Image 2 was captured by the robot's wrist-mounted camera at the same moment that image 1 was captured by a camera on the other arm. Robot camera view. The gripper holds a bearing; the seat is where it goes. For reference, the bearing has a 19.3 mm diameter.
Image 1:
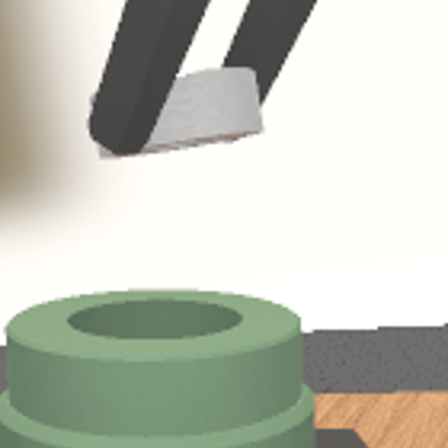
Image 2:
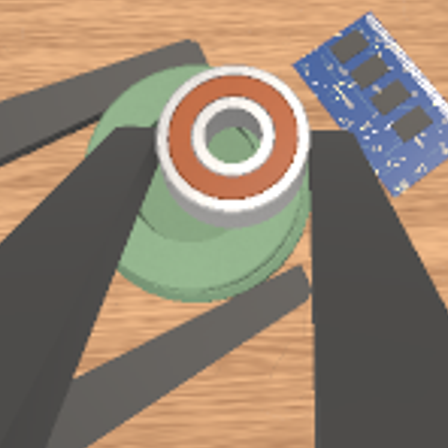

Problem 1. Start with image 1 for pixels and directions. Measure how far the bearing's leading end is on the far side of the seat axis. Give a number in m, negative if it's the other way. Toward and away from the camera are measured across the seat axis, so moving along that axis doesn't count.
0.0065
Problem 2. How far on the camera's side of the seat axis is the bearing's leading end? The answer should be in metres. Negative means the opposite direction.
-0.0065
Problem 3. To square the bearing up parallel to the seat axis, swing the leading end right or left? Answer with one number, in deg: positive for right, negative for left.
-9
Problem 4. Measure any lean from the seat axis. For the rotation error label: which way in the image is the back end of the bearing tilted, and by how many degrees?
Left, 9°
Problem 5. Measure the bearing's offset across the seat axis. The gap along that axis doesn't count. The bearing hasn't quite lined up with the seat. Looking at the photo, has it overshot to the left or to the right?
It has overshot to the right.
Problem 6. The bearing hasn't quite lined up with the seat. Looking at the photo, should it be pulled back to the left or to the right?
It should be pulled back to the left.
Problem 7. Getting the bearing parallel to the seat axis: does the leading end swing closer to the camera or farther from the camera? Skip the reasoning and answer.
farther
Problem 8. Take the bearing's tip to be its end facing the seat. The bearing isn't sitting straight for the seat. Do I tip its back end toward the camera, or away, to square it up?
Toward
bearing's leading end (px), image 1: [182, 145]
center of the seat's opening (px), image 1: [155, 318]
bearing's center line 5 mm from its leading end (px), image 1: [174, 102]
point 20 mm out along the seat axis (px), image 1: [153, 139]
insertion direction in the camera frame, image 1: [0.00, 0.99, 0.17]
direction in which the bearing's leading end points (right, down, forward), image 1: [0.16, 0.98, 0.06]
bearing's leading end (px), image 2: [234, 154]
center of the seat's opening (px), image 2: [193, 173]
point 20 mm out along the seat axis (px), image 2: [178, 155]
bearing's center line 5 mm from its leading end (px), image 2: [233, 140]
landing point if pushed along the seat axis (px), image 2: [241, 171]
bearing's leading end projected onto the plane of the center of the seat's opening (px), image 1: [183, 305]
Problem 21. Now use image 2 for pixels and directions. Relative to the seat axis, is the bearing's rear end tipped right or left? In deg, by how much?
right, 1°
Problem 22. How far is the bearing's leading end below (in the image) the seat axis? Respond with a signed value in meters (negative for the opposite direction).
-0.0003
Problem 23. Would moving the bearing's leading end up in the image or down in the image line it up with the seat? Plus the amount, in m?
down, 0.0003 m
